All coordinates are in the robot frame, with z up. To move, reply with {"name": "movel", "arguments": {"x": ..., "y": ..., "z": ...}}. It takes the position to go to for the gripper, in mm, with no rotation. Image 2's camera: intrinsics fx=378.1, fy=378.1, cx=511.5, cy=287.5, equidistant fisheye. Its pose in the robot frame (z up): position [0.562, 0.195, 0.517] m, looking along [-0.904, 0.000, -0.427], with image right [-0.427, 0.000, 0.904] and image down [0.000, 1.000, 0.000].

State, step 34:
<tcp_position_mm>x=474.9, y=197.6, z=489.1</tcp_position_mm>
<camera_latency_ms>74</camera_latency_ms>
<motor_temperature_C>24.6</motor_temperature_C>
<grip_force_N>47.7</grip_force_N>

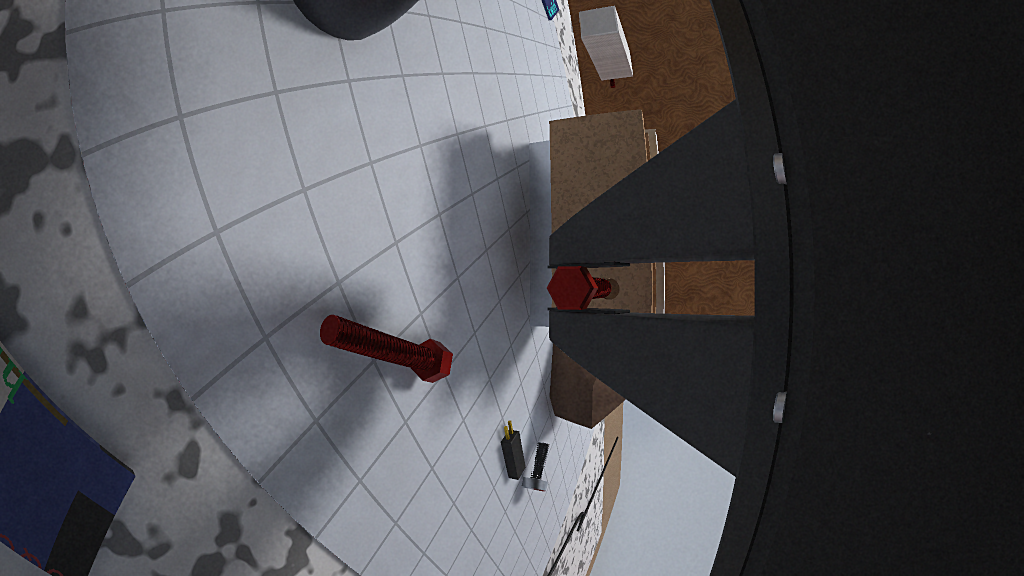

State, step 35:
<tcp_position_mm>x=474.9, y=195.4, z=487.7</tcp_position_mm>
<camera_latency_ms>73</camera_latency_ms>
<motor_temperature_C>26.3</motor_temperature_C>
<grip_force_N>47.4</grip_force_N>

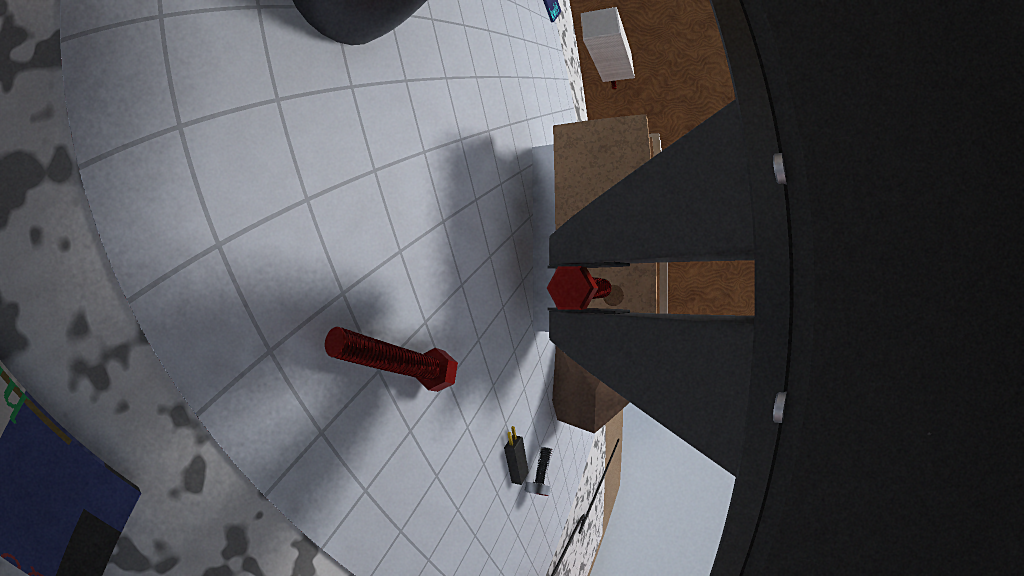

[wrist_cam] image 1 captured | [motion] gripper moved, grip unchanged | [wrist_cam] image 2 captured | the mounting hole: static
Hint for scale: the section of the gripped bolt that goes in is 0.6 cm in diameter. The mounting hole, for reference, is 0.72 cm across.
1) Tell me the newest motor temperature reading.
26.3 C
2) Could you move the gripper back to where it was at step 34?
{"name": "movel", "arguments": {"x": 474.9, "y": 197.6, "z": 489.1}}
